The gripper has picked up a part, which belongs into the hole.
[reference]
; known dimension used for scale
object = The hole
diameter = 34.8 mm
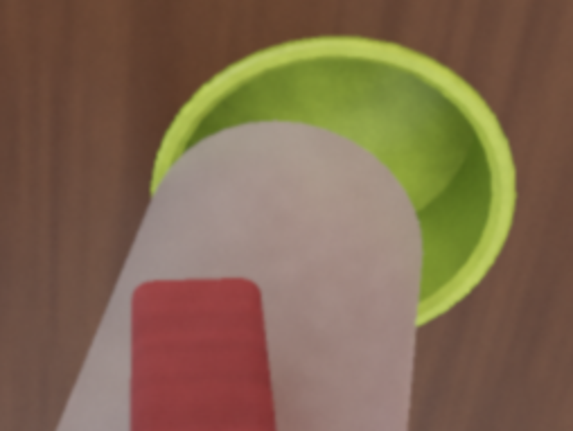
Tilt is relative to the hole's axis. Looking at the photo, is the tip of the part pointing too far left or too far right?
It's pointing too far right.

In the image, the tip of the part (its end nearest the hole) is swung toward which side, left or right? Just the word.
right

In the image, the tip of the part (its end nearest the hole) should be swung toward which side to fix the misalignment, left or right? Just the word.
left

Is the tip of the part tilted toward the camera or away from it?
away

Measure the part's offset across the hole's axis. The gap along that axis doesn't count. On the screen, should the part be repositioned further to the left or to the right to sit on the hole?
It should be repositioned further to the right.

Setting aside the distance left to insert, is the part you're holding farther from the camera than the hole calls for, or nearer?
Farther

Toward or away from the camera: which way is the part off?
Away from the camera
